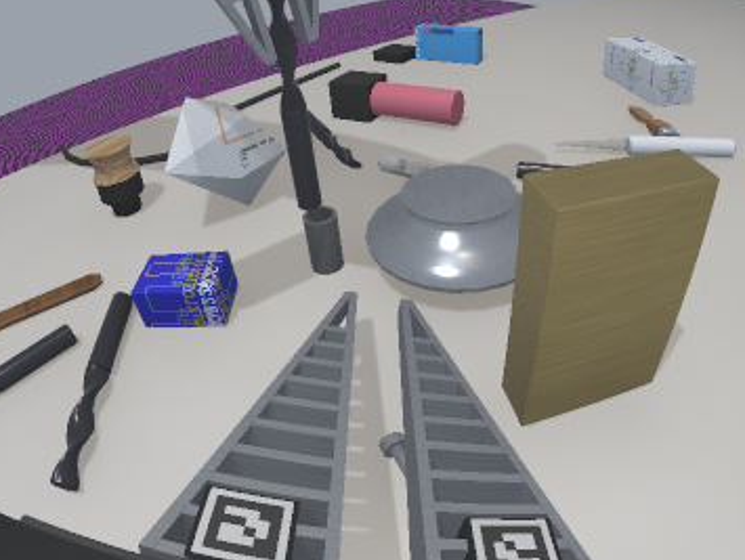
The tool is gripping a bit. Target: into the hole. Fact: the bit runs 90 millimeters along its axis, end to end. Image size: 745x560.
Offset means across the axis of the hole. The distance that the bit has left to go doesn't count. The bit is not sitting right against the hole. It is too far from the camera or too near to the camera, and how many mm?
Too near to the camera, by 4 mm.

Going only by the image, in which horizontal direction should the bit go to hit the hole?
Rightward

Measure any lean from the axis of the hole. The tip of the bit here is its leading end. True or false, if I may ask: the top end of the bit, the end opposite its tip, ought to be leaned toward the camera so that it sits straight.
False

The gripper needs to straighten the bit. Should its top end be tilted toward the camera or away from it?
away
